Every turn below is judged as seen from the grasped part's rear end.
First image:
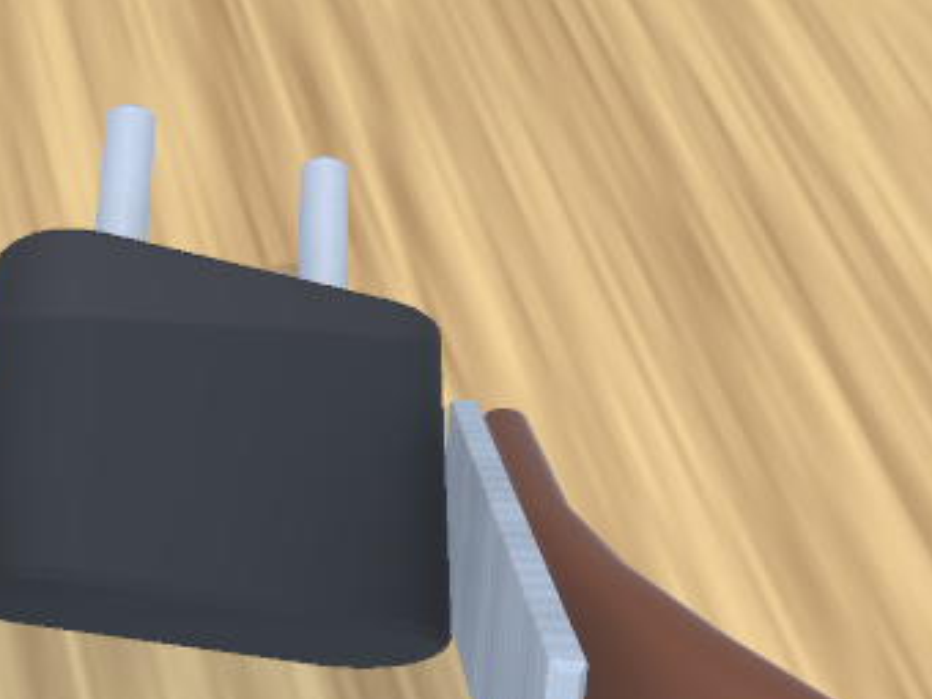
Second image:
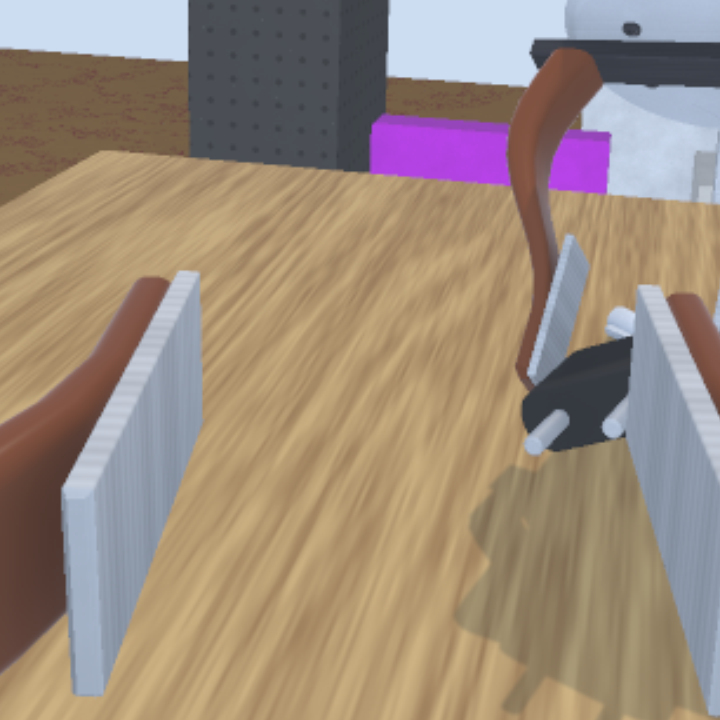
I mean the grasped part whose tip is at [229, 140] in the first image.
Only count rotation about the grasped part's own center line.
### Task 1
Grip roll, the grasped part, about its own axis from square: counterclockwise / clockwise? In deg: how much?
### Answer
Clockwise, 22.5°
